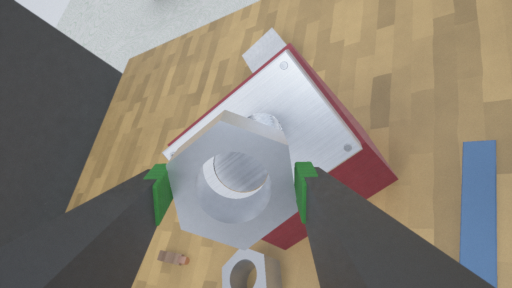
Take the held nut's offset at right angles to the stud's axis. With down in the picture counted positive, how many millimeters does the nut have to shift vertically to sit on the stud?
2 mm
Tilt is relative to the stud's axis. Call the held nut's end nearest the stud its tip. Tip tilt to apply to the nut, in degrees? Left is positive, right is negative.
-10°
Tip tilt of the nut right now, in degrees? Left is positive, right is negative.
+10°
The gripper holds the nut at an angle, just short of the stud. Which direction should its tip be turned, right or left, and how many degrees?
Right, 10 degrees
